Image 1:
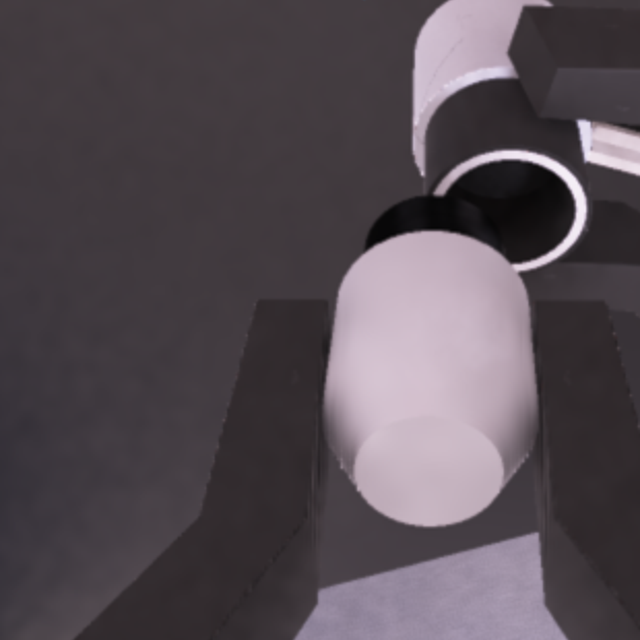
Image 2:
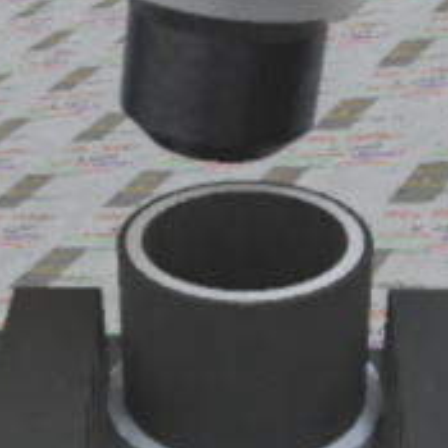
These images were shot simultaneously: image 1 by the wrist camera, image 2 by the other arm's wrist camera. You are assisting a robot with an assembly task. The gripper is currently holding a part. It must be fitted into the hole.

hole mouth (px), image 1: (507, 213)
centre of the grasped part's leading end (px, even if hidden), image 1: (434, 243)
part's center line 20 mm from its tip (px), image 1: (431, 345)
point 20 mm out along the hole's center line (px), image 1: (516, 326)
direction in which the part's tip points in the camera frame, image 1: [0.02, -0.52, 0.85]
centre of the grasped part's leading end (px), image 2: (213, 135)
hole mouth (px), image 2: (244, 238)
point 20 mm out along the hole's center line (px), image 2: (245, 8)
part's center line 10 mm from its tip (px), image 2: (227, 25)
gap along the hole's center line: 5.2 mm
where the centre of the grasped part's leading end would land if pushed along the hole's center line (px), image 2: (214, 189)
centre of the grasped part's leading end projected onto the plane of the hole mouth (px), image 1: (434, 216)
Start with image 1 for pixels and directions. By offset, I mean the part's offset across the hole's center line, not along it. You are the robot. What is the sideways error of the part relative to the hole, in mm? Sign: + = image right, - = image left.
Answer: -9.2 mm
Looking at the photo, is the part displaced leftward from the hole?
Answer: Yes
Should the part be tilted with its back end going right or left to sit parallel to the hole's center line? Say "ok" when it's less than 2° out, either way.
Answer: ok
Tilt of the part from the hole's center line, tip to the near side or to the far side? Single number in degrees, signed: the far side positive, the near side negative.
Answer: 7
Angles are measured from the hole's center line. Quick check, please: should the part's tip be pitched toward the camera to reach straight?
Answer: Yes
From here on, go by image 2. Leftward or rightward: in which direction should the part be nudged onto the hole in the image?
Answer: Rightward
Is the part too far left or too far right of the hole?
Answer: left
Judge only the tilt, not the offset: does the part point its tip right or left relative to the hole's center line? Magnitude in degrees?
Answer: 7° left
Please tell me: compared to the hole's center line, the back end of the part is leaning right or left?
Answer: right
